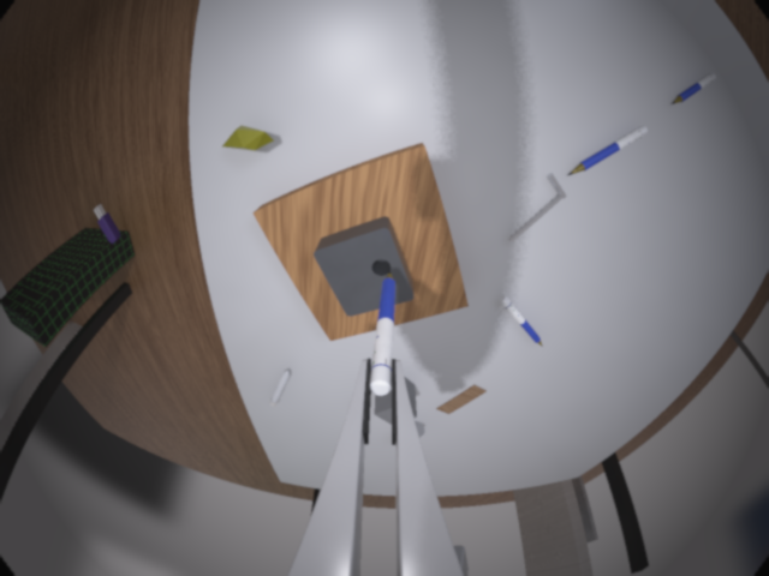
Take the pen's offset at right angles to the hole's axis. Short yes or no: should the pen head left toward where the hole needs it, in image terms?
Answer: Yes
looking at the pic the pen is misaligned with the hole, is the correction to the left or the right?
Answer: to the left
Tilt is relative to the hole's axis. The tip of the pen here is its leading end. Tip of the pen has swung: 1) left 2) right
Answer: 2
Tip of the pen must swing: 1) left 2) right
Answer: 1
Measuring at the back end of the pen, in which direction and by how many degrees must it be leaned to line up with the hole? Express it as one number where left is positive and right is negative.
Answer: -2°
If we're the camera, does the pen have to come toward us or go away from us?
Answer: away from us
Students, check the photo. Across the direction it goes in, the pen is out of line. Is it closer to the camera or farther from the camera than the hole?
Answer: Closer
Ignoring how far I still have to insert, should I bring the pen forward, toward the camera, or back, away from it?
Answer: I should bring it back.
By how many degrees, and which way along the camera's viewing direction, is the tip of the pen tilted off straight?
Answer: 7° away from the camera
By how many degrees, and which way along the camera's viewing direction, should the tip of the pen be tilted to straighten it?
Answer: 7° toward the camera
